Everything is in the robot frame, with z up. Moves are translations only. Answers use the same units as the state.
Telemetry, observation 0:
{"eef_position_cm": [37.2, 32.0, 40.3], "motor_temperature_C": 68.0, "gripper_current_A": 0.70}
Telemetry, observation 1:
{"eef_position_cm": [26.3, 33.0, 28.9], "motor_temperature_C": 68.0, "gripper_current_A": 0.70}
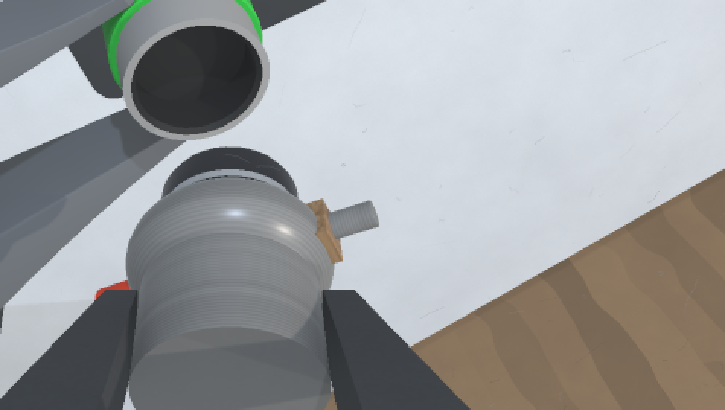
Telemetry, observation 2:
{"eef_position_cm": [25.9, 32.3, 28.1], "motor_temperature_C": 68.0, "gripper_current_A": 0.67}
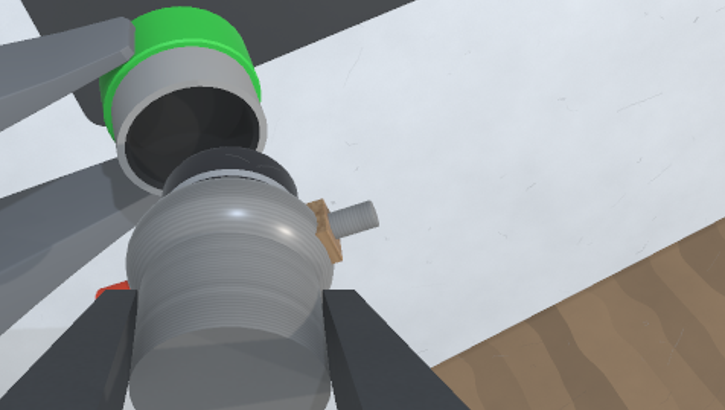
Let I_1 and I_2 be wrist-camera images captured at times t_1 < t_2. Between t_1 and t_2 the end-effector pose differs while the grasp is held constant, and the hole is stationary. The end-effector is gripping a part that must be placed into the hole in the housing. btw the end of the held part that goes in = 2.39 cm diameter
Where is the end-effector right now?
[25.9, 32.3, 28.1]

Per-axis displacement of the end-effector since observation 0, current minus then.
[-11.3, 0.3, -12.2]
